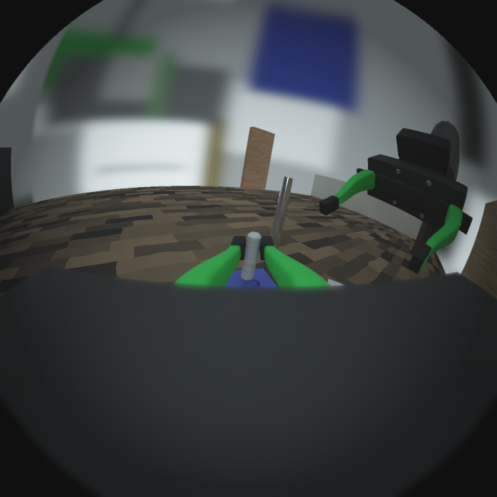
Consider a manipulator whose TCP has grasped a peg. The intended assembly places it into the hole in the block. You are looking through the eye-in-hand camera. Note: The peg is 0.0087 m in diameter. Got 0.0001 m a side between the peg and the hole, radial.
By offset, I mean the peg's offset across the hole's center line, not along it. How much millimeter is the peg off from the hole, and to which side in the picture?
6 mm to the left
